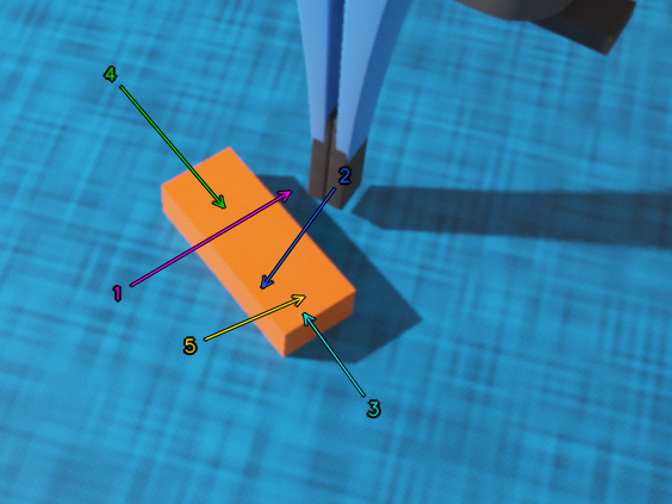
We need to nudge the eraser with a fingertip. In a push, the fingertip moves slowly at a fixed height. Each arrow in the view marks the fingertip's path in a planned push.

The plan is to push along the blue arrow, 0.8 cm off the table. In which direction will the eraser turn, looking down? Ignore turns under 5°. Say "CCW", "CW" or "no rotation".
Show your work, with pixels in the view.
The push goes from (334, 188) to (262, 286).
In the view, it goes mostly down.
The center of mass is at (255, 248).
The push's line passes right of the center of mass.
Pushing down, right of the center of mass, turns it clockwise.
Answer: CW
